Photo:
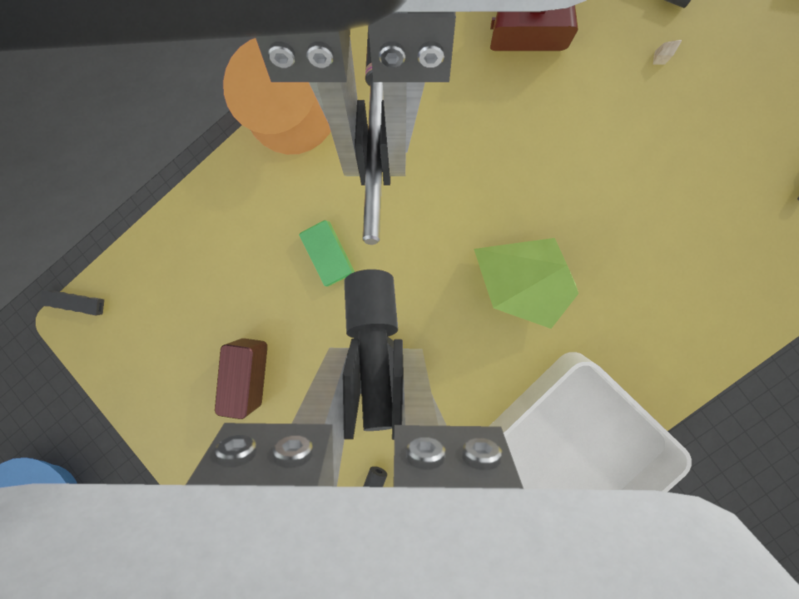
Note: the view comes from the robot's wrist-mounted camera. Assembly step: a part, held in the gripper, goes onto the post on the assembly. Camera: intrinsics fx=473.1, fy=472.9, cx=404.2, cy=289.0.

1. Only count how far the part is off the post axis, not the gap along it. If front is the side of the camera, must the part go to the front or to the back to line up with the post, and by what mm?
To the back, 1.4 mm.

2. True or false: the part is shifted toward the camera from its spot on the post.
True

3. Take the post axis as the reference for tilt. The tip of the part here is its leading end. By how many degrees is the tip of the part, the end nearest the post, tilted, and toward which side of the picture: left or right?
6° to the left

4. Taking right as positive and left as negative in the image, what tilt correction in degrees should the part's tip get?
6°

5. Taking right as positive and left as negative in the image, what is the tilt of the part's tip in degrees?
-6°
